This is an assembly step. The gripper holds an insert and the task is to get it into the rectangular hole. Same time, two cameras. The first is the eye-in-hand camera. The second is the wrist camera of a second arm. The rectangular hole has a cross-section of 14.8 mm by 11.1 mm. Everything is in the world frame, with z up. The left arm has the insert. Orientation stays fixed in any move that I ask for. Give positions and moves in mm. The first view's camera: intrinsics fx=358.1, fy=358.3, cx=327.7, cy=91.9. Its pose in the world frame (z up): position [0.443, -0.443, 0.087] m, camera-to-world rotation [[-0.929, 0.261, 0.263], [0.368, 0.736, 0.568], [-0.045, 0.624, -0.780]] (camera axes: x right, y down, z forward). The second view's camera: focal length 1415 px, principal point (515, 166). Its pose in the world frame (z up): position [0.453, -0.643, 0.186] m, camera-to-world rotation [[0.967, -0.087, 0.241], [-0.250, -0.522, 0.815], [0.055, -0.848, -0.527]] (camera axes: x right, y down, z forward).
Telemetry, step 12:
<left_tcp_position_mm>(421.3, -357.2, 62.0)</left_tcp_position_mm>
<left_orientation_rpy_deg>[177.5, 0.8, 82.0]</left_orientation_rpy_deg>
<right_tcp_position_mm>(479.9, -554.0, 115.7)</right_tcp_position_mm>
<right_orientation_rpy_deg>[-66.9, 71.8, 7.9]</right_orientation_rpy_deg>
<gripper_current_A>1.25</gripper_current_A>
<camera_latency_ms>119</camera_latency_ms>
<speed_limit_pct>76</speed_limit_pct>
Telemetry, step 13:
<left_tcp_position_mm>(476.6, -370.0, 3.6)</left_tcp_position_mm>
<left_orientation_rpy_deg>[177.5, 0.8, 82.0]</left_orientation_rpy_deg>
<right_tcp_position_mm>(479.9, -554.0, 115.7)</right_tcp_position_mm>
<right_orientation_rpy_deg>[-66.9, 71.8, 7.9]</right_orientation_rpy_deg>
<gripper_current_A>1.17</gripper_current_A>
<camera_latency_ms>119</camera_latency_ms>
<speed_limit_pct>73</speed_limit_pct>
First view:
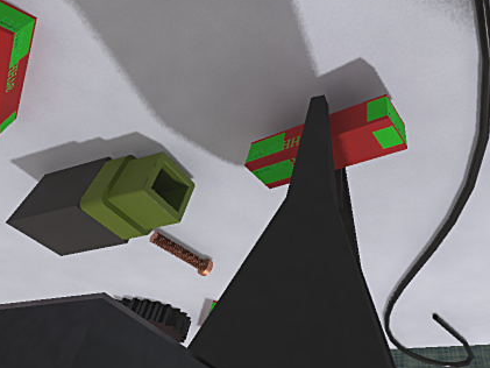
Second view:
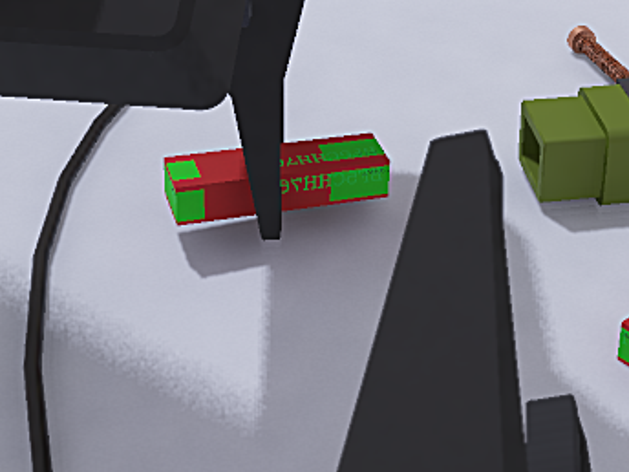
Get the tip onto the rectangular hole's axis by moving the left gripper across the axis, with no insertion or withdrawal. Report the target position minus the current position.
(0.0, 0.0, 0.1)
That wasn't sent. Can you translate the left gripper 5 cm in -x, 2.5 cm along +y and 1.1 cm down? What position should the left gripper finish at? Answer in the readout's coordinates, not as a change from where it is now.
(426.6, -345.0, -7.4)
